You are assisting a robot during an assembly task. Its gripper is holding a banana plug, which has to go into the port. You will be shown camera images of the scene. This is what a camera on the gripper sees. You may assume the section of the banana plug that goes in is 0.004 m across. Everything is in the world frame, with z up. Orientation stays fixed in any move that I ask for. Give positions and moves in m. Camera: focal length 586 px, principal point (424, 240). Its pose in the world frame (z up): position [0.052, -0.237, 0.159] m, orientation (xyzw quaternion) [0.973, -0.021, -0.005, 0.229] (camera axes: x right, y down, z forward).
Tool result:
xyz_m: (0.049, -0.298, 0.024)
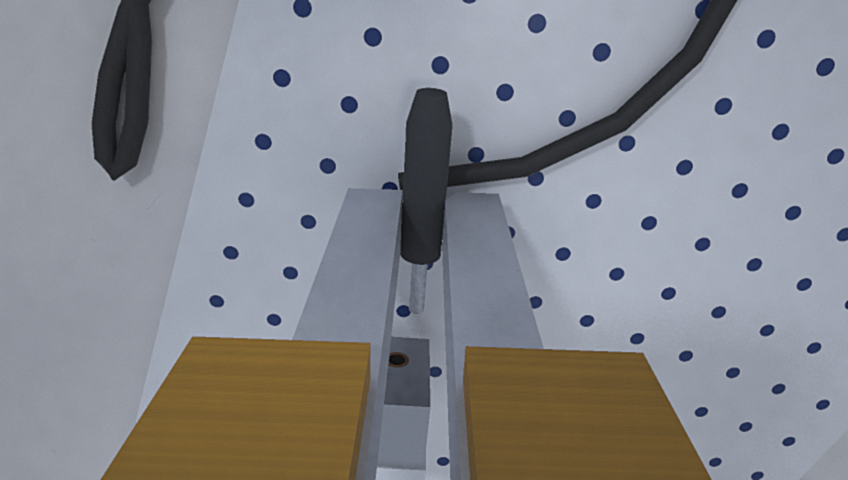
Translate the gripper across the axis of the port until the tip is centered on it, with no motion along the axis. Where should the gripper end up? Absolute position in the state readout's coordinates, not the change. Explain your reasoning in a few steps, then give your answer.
Now at (0.049, -0.298, 0.024)
Move by (-0.004, 0.001, 0.004)
x: 0.049 - 0.004 = 0.045
y: -0.298 + 0.001 = -0.297
z: 0.024 + 0.004 = 0.028
So: (0.045, -0.297, 0.028)
